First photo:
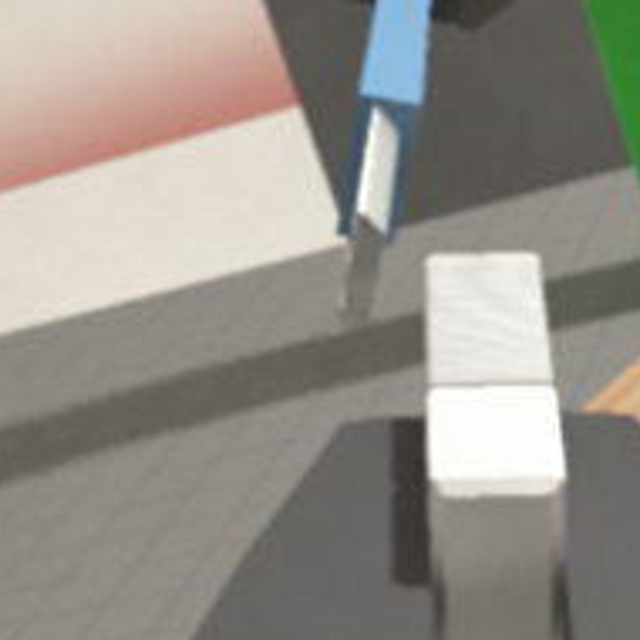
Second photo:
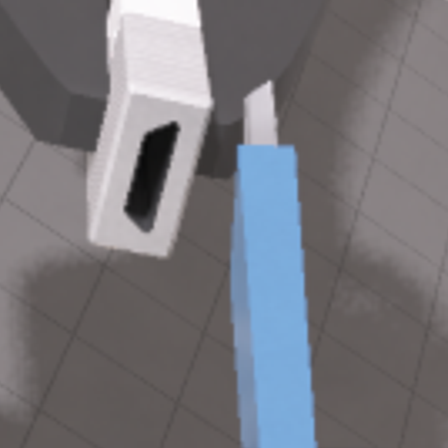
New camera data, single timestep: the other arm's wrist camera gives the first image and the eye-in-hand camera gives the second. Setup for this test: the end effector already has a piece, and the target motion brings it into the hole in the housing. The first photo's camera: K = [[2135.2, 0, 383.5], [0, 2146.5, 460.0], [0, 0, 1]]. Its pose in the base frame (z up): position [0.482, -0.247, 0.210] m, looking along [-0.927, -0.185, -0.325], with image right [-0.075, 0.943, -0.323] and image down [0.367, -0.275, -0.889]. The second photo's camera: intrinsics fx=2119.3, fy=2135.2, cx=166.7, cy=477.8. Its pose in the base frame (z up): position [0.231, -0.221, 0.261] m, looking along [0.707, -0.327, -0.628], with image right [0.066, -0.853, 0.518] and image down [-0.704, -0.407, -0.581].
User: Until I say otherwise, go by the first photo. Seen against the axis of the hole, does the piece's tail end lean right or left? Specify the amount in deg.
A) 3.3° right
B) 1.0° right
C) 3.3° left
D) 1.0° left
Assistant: A
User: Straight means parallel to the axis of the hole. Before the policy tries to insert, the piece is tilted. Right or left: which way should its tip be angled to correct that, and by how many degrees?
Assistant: Right, 3.3 degrees
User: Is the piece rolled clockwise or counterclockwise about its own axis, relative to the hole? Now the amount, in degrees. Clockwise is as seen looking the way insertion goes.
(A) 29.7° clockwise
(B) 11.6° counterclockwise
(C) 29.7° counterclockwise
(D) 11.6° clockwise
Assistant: B
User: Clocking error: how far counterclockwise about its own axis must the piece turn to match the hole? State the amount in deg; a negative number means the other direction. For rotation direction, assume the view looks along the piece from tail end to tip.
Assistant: -11.6
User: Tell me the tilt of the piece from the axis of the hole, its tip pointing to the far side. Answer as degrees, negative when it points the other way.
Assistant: 1.2
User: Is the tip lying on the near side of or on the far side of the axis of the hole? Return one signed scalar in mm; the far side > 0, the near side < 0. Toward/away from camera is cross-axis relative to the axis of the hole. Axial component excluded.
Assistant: -5
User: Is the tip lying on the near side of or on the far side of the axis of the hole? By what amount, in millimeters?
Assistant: 5 mm to the near side
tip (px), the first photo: (362, 276)
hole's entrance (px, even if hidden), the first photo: (481, 353)
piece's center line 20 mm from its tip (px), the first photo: (383, 126)
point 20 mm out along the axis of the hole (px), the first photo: (472, 203)
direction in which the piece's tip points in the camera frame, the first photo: [-0.06, 0.56, -0.82]
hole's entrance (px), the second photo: (149, 176)
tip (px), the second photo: (256, 134)
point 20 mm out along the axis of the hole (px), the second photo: (160, 309)
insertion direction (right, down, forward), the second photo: [-0.04, -0.57, 0.82]
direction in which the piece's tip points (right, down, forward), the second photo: [0.01, -0.54, 0.84]
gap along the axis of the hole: 0 mm
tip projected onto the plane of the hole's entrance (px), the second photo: (255, 133)
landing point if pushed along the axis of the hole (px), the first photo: (362, 278)
